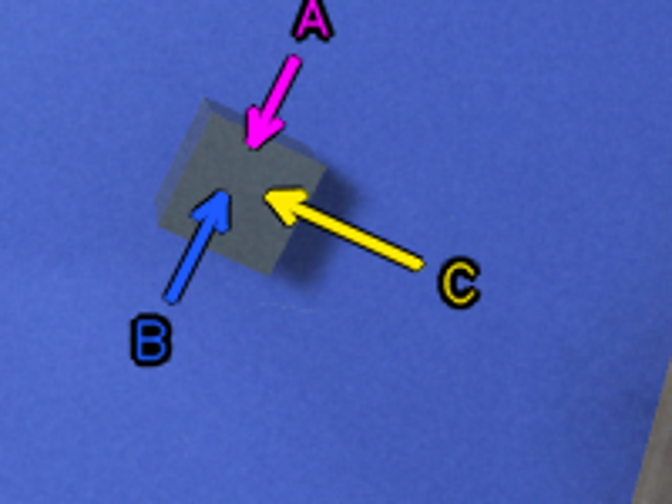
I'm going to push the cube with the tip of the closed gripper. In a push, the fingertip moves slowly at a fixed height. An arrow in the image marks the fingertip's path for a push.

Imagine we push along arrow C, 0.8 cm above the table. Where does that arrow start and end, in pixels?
From [417, 264] to [271, 196]

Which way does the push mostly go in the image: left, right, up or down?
left

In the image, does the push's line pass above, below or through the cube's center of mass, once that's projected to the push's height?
Through it

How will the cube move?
It slides along with almost no turn.
